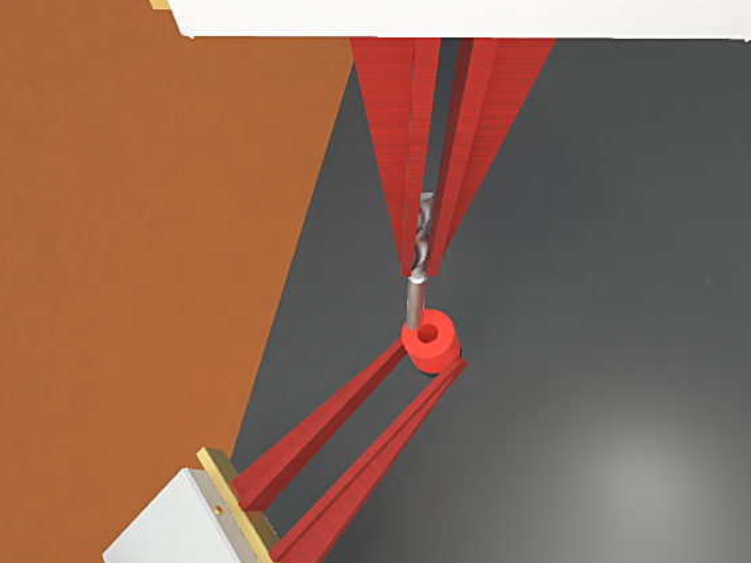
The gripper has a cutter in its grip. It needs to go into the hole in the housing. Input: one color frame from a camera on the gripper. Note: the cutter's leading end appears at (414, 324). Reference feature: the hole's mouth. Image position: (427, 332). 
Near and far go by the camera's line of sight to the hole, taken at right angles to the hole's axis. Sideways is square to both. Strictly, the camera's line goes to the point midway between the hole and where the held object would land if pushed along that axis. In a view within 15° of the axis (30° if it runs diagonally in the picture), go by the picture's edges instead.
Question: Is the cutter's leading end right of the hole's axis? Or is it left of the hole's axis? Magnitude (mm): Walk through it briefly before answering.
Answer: Leading end at (414, 324), hole at (427, 332)
Gap along the axis ≈ 8.3 mm
Pushed straight in, it lands at (418, 333)
Its miss has a component of 8.4 px left
Scale that way ≈ 2.28 px/mm
Offset = 8.4 / 2.28 = 3.7 mm
Final answer: Left, 3.7 mm
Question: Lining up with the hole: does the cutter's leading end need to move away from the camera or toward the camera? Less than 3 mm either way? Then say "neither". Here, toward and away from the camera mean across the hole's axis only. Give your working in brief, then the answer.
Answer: Leading end at (414, 324), hole at (427, 332)
Gap along the axis ≈ 8.3 mm
Pushed straight in, it lands at (418, 333)
Its miss has a component of 3.4 px away from the camera
Scale that way ≈ 2.03 px/mm
Offset = 3.4 / 2.03 = 1.7 mm
Final answer: neither
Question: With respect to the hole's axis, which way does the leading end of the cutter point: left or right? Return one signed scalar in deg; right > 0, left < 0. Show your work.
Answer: Leading end at (414, 324)
50 mm back along its center line: (420, 239)
If it were straight, that would be at (384, 263)
The difference has a component of 42.9 px right
At about 2.82 px/mm, that's 42.9 / 2.82 = 15.2 mm
Its tail end leans asin(15.2 / 50) = 18° that way, so its leading end points left
Final answer: -18
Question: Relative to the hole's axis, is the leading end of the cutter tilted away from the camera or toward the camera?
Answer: Toward
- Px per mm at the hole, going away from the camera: 2.0
